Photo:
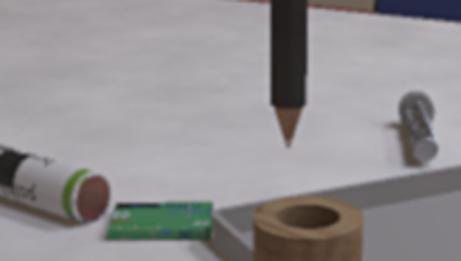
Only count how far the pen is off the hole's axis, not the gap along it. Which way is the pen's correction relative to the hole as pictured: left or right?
Right

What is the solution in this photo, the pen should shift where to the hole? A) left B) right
B
